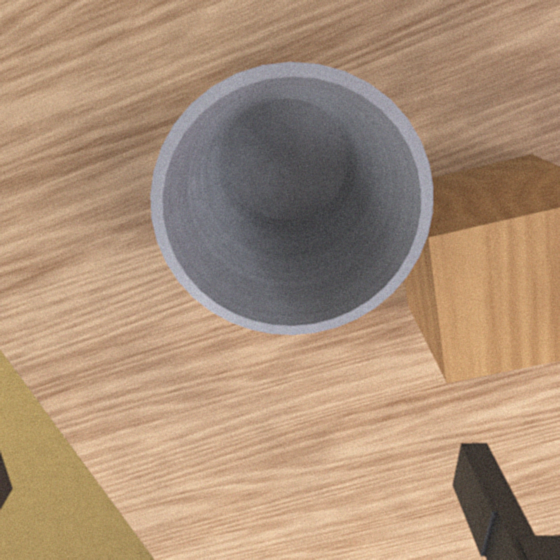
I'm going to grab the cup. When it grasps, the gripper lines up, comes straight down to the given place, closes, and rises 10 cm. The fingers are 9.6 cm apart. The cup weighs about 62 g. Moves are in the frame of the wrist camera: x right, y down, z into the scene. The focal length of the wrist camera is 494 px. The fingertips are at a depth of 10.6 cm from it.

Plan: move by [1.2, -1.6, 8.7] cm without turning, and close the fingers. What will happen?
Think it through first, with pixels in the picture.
Open fingertips: [161, 341] and [407, 339]
Their height above the table: 5.5 cm
Way in: clear.
Between the pads: nothing. They close 1.0 cm to the side of it.
Answer: The fingers miss it, and close on air.

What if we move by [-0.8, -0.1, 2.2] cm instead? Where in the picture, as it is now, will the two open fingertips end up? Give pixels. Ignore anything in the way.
[24, 430] and [396, 427]

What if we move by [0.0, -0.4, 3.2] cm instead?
[70, 409] and [415, 407]
